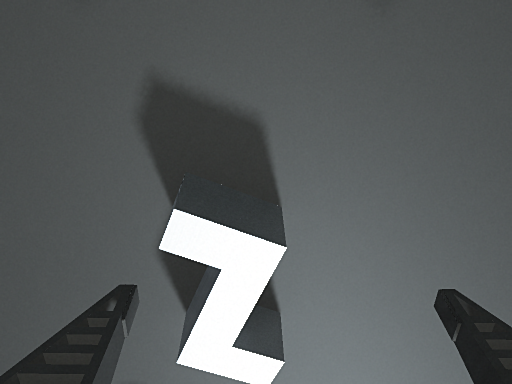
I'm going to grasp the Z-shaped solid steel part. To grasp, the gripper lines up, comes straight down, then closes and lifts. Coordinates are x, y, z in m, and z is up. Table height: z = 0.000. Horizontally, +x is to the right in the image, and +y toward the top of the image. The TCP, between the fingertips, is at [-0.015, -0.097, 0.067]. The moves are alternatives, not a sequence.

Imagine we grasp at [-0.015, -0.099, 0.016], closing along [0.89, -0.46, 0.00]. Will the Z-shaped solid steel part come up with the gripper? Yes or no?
No

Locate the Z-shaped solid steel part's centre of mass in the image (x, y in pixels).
[228, 285]

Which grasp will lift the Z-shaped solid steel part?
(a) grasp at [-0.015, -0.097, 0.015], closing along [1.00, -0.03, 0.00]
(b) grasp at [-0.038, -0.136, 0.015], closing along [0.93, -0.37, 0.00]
(b)

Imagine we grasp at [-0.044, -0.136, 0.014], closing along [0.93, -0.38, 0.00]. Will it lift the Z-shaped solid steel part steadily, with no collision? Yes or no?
Yes

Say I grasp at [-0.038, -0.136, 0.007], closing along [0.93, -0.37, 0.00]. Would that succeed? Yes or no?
Yes

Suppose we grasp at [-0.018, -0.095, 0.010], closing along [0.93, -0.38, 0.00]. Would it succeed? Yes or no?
No

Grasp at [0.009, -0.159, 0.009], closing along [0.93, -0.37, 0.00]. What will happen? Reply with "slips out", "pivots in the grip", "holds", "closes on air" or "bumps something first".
bumps something first

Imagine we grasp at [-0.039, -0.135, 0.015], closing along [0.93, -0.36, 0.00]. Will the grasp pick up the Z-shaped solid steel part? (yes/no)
yes

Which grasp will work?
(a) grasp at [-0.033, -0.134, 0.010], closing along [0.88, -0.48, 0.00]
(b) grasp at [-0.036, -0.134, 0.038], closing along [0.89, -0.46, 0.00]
(a)

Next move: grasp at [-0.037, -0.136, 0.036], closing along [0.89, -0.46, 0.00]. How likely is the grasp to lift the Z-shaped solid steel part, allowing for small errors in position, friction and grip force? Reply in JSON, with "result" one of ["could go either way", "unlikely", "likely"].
{"result": "unlikely"}

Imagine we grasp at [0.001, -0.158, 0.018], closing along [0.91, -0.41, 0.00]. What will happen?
A finger hits the Z-shaped solid steel part on the way in.

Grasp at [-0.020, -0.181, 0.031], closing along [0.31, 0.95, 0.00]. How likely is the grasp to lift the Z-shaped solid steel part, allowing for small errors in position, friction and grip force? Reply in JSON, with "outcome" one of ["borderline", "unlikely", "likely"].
{"outcome": "borderline"}
